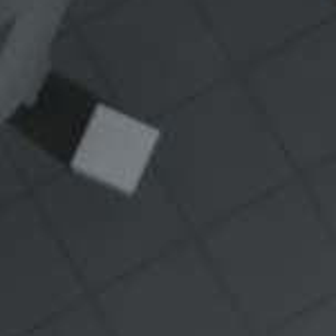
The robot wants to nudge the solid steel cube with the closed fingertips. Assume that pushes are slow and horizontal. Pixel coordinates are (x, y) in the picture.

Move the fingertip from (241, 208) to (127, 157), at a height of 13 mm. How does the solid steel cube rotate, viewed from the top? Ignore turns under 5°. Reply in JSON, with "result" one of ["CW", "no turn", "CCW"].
{"result": "no turn"}
